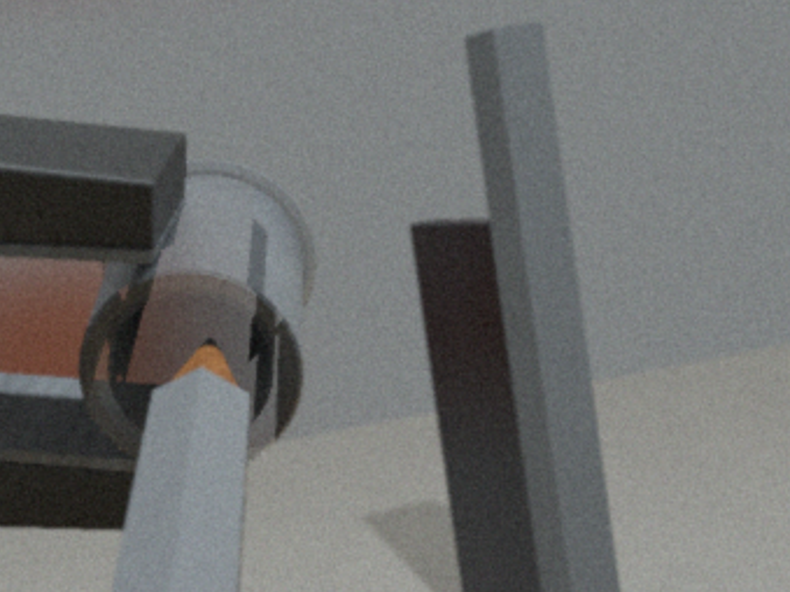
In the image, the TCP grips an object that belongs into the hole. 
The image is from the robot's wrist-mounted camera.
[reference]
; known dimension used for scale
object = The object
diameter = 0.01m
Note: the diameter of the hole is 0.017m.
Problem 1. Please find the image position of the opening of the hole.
(189, 375)
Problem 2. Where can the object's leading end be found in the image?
(210, 342)
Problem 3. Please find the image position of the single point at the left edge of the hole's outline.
(107, 362)
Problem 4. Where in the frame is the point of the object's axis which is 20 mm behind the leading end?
(200, 423)
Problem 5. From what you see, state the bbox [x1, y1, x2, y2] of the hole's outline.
[107, 298, 272, 450]
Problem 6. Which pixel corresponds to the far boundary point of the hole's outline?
(177, 449)
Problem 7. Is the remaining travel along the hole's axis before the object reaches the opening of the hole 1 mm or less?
Yes
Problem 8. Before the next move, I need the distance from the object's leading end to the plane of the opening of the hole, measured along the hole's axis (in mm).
0
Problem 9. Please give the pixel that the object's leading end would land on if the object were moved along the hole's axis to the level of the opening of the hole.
(211, 342)
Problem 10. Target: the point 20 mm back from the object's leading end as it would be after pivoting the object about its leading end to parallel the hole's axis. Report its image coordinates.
(199, 423)
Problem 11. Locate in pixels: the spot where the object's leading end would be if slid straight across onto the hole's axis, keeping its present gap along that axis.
(188, 376)
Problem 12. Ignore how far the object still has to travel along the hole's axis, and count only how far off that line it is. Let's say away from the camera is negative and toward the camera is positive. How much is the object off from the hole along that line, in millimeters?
+4 mm
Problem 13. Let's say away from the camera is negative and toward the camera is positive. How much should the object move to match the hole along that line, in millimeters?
-4 mm
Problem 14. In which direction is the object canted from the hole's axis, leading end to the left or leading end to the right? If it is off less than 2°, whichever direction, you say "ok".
ok
